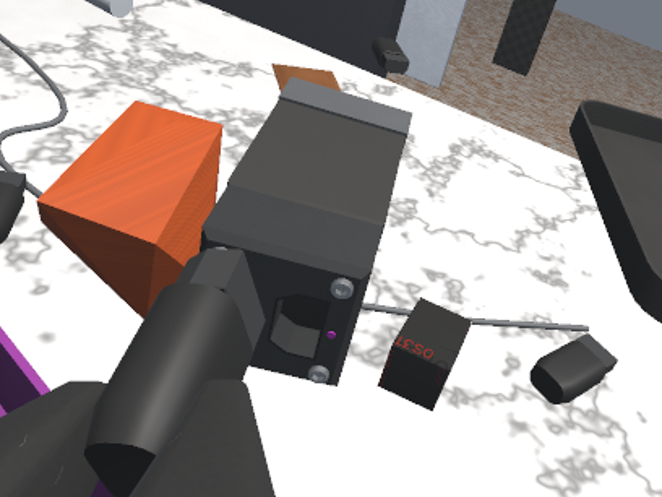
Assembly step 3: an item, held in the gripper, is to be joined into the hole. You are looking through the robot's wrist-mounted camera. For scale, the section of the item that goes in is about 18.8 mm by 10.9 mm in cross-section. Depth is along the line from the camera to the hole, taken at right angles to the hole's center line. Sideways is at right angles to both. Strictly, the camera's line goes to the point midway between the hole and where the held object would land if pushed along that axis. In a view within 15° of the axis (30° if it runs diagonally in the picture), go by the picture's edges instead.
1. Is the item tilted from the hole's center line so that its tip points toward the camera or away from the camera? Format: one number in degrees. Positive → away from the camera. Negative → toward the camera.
-7

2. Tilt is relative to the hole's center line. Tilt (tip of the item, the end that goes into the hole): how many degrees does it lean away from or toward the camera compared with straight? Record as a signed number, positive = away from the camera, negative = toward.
-7°

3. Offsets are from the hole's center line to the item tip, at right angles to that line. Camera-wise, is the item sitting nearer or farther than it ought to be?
nearer

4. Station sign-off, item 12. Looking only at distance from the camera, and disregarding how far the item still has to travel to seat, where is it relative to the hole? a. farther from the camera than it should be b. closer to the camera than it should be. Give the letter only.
b

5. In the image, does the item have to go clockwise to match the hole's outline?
Yes.

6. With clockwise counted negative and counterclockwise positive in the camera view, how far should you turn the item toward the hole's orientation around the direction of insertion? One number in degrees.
-18°

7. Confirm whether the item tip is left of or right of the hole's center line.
Left

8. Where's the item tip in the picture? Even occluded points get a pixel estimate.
[227, 284]

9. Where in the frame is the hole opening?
[297, 325]

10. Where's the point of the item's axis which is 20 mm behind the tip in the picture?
[186, 370]

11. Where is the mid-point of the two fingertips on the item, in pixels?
[163, 403]

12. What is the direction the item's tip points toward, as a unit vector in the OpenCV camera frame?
[0.07, -0.65, 0.76]

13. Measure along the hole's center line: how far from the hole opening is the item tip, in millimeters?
22.0 mm

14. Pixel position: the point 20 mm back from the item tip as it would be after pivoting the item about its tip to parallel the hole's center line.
[187, 362]

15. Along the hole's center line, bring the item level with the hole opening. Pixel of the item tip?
[260, 220]
